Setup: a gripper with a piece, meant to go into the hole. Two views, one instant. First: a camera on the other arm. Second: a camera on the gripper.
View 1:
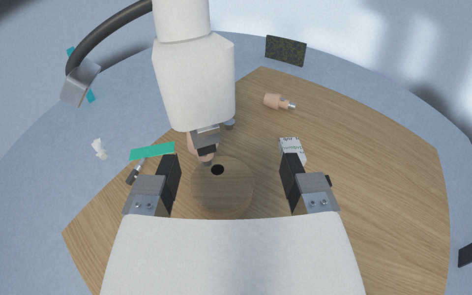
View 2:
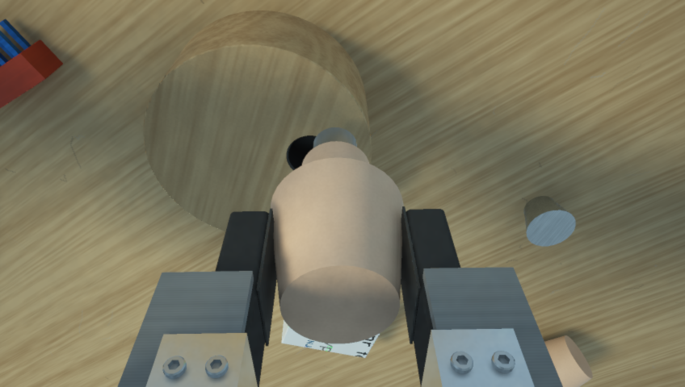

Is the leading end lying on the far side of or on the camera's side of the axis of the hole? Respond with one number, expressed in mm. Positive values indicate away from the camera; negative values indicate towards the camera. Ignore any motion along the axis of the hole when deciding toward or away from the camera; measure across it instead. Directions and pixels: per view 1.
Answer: 8.4
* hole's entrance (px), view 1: (217,169)
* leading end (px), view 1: (207,162)
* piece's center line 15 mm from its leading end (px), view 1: (205,155)
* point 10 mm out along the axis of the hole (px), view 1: (216,165)
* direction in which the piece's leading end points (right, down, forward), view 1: [0.03, 0.67, 0.74]
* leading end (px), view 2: (335,145)
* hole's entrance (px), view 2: (311,156)
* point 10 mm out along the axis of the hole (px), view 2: (310,170)
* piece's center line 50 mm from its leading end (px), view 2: (337,232)
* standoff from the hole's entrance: 11.2 mm
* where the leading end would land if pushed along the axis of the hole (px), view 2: (334,131)
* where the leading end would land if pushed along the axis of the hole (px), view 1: (207,166)
